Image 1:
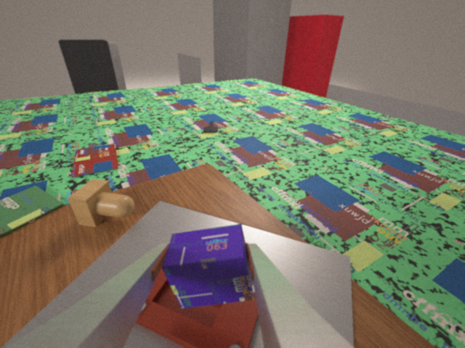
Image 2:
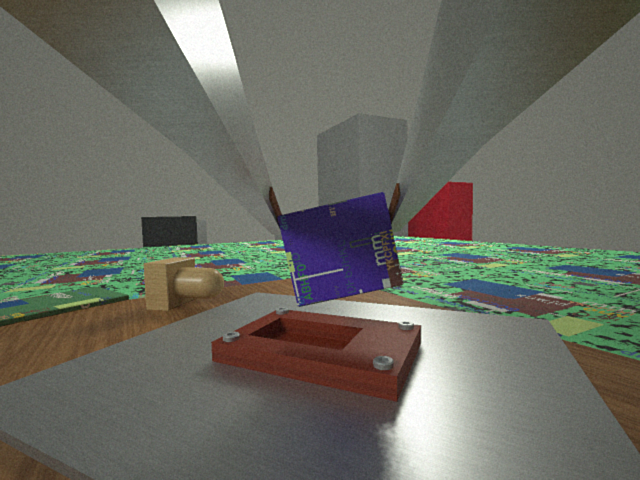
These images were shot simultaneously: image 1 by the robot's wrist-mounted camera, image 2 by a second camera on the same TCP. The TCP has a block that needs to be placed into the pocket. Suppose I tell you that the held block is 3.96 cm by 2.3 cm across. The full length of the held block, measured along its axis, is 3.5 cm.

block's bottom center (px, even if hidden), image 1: [218, 285]
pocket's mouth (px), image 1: [190, 295]
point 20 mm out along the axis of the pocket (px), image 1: [188, 275]
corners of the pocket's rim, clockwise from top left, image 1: [174, 268], [228, 289], [211, 328], [151, 301]
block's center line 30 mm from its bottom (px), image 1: [206, 249]
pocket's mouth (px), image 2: [306, 331]
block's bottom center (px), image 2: [349, 290]
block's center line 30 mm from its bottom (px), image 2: [333, 217]
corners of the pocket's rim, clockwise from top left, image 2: [247, 335], [280, 317], [363, 328], [341, 350]
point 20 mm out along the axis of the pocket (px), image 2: [305, 284]
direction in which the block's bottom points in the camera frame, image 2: [0.22, 0.98, 0.03]
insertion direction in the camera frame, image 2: [0.02, 1.00, 0.07]
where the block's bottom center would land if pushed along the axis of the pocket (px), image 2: [350, 335]
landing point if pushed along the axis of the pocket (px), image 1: [218, 303]

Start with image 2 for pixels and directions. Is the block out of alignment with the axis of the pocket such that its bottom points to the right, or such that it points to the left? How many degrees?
right, 11°

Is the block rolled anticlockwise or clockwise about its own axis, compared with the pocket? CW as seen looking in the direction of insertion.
anticlockwise

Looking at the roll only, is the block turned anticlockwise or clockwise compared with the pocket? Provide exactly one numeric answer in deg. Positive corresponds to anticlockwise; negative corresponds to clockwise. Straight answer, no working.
23

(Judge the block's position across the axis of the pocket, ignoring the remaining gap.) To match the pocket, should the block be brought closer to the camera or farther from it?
Farther

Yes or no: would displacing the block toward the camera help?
No

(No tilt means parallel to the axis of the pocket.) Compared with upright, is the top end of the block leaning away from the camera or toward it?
away

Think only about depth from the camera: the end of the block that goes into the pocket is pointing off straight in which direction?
Toward the camera

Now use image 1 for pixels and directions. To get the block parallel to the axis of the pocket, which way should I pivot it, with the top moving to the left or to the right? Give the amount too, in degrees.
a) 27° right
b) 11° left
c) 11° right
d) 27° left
c

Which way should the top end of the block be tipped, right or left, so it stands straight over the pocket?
It should be tipped right.
